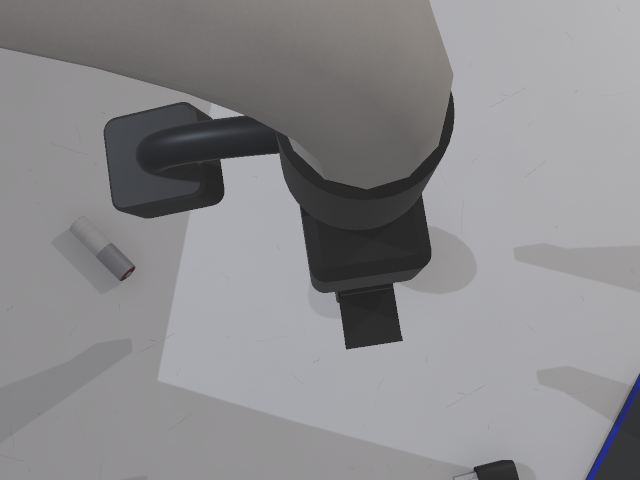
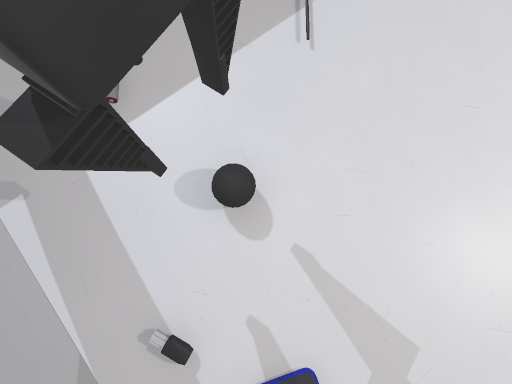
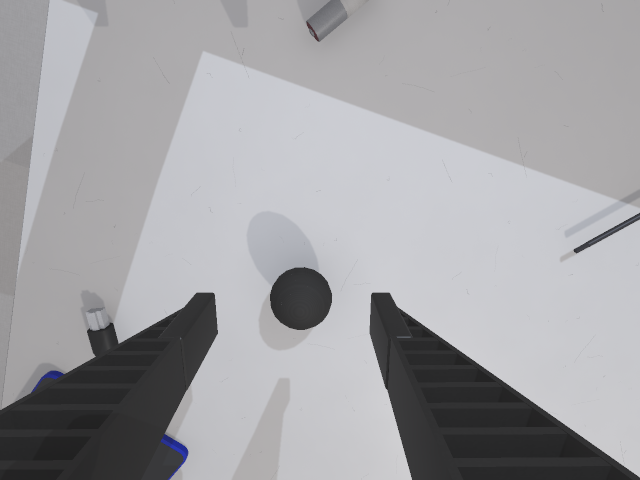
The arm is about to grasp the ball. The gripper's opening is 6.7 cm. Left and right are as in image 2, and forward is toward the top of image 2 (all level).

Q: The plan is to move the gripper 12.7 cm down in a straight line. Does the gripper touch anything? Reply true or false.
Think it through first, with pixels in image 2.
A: Path of the gripper's tip: (185, 123) to (210, 174)
Height above the table: 11.8 cm to -0.9 cm
After 11.9 cm, a finger hits the table at (220, 145).
Answer: true
